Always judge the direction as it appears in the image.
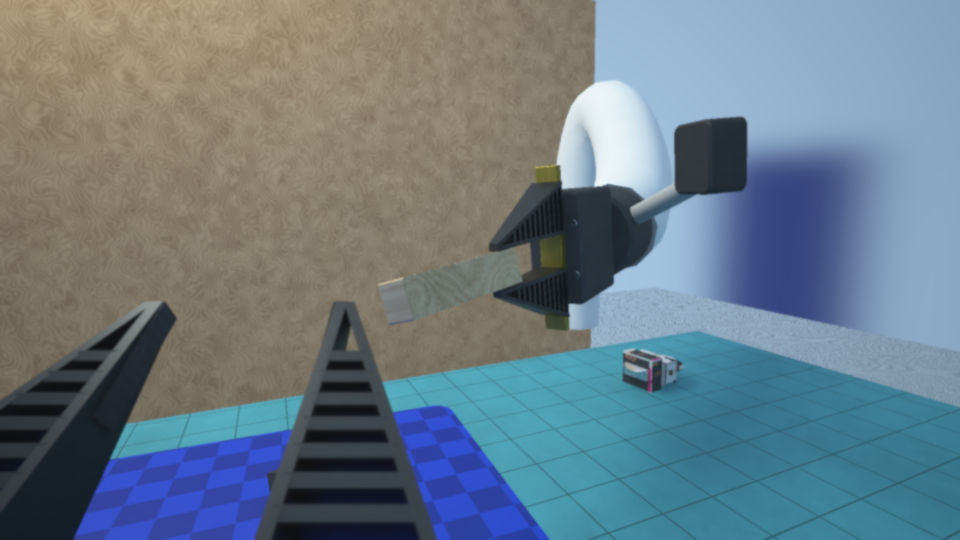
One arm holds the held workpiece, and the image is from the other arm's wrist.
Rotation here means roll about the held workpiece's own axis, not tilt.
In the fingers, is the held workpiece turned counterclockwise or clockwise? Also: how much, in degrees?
Counterclockwise, 13°
